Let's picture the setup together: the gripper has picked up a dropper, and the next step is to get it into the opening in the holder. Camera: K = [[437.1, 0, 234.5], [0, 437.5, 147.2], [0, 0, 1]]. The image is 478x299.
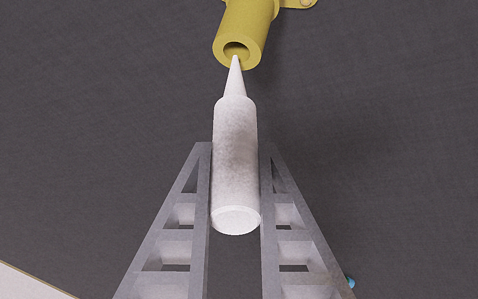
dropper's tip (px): [235, 56]
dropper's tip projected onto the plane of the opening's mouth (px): [236, 53]
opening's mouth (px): [236, 52]
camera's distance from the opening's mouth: 17.5 cm
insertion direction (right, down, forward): [0.22, -0.80, 0.55]
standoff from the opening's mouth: 1.7 mm
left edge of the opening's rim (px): [223, 47]
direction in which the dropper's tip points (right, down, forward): [0.00, -0.75, 0.67]
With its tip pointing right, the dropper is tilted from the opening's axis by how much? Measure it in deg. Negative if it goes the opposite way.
-11
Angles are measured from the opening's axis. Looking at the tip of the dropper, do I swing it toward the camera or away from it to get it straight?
Toward
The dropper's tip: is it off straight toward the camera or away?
Away, by 10°.
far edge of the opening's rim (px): [233, 61]
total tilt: 15°
